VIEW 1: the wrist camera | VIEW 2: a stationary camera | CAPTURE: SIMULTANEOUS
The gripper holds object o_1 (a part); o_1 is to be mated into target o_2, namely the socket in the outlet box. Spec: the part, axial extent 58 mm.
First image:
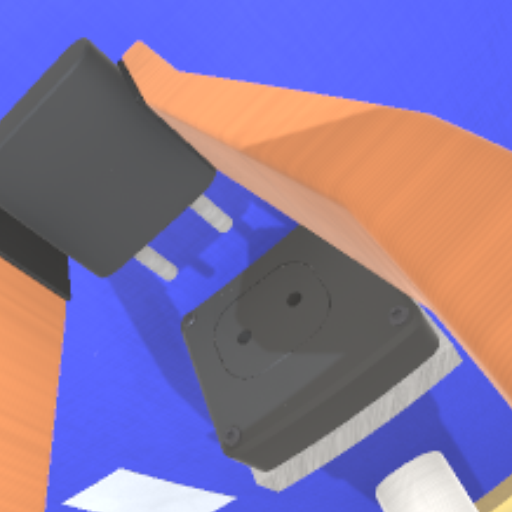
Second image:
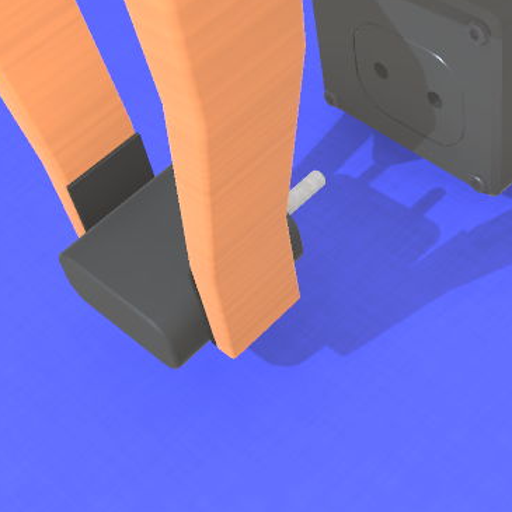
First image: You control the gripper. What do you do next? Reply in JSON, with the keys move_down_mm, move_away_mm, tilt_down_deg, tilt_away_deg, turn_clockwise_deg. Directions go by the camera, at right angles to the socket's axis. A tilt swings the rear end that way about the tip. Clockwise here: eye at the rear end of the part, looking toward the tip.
{"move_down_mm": 1.4, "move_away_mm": 1.6, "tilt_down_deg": -2, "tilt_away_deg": -3, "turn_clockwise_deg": 0}
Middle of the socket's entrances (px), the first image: (269, 318)
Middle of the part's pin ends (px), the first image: (199, 251)
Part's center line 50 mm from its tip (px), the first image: (51, 131)
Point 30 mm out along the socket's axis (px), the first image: (214, 271)
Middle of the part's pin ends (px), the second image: (292, 160)
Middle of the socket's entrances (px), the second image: (407, 85)
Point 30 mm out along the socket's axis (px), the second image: (325, 146)
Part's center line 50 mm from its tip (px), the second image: (142, 288)
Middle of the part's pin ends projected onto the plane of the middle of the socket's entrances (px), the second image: (402, 78)
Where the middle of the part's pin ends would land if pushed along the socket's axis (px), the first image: (275, 317)
